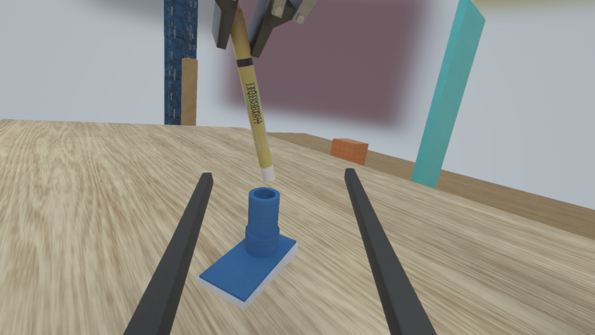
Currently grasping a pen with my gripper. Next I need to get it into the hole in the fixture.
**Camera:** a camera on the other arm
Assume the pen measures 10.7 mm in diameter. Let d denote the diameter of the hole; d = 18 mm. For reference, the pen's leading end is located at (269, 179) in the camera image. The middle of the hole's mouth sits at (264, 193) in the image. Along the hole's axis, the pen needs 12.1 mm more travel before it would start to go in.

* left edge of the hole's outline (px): (253, 193)
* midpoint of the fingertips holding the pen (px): (235, 44)
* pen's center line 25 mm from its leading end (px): (263, 152)
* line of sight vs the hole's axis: 64°
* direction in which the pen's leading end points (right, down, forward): [0.14, 0.88, 0.46]
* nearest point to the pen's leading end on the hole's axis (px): (265, 180)
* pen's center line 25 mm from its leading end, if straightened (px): (270, 150)
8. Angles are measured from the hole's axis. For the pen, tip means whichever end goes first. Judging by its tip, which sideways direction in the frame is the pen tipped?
Right
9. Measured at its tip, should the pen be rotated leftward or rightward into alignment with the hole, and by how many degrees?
Leftward, 13°
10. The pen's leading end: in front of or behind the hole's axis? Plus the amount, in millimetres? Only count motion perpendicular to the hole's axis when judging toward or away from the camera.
2.3 mm behind
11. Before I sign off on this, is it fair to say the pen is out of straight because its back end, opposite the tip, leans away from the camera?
No
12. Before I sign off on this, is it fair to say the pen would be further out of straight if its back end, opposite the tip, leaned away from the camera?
No
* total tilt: 14°
